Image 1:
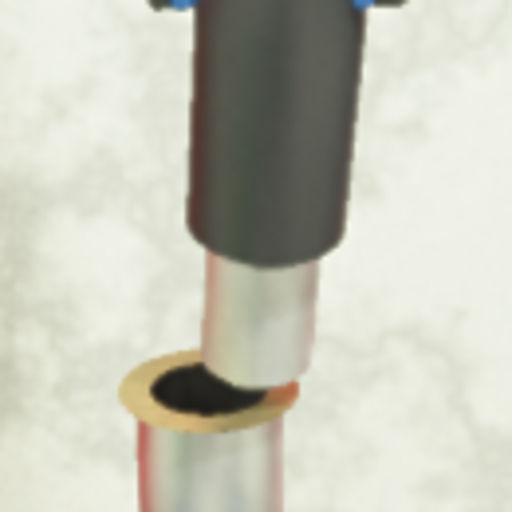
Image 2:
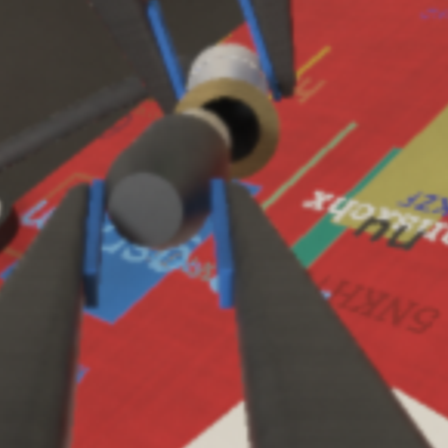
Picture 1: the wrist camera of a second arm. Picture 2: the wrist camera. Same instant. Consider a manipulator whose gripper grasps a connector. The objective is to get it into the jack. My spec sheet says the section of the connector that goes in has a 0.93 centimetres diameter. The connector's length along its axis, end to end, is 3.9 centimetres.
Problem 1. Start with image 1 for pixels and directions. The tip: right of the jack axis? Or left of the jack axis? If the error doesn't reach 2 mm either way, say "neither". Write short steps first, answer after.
Tip at (255, 366), jack at (209, 389)
Gap along the axis ≈ 2.2 mm
Pushed straight in, it lands at (255, 389)
Its miss has a component of 46.7 px right
Scale that way ≈ 11.95 px/mm
Offset = 46.7 / 11.95 = 3.9 mm
=> right
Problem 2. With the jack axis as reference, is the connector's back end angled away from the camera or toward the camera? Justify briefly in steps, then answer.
If it were straight, the connector would be seen about 63° from end-on
It's seen about 54° from end-on
Its back end leans 63 - 54 = 9° toward the camera, so its tip points away from the camera
=> toward
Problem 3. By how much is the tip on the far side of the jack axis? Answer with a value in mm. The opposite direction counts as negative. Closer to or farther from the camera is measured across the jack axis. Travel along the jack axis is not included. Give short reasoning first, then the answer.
Image 1: tip at (255, 366), jack at (209, 389)
Image 2: tip at (197, 140), jack at (225, 129)
Let g be the gap along the axis, d the offset away from image 1's camera, and s the offset to the right in image 1
s ≈ 3.9 mm
In image 1 it looks 1.8 mm out along the axis: 0.89 g + 0.46 d - 0.01 s = 1.8
In image 2 it looks 1.8 mm out along the axis: 0.32 g + 0.89 d + 0.33 s = 1.8
Solving: g = 2.2 mm, d = -0.2 mm
=> -0.2
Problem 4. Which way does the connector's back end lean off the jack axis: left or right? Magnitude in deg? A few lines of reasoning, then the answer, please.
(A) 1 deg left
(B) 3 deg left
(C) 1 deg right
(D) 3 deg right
Tip at (255, 366)
30 mm back along its center line: (278, 37)
If it were straight, that would be at (253, 14)
The difference has a component of 24.2 px right
At about 13.32 px/mm, that's 24.2 / 13.32 = 1.8 mm
Its back end leans asin(1.8 / 30) = 3° that way, so its tip points left
=> D
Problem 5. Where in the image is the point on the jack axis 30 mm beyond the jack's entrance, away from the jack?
(202, 42)
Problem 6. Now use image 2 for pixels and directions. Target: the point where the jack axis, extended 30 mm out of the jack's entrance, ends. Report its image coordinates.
(220, 212)
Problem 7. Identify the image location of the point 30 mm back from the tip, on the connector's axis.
(159, 190)
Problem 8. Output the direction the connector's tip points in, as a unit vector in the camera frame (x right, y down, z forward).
[0.19, -0.04, 0.98]
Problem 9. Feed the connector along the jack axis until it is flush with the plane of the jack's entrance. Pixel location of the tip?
(198, 135)
